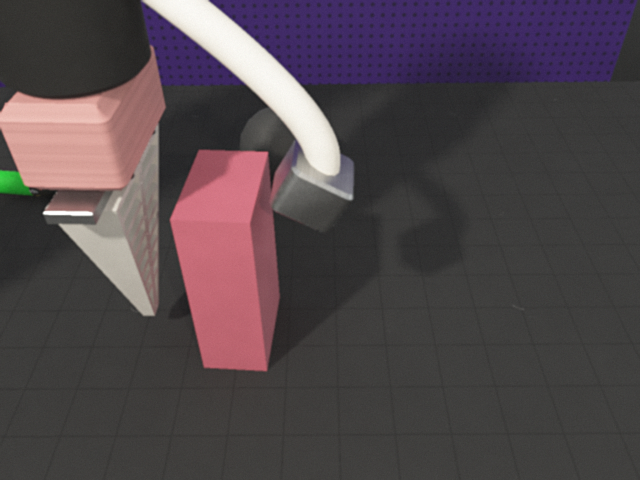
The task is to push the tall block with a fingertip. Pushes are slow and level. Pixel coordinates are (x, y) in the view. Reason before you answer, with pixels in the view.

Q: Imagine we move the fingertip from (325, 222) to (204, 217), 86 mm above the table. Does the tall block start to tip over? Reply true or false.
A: Center of mass: (234, 265)
The push is 86 mm up, and the edge of the base is 17 mm past the center of mass.
Tipping takes table friction over about 0.2, and most tables have more.
Answer: true
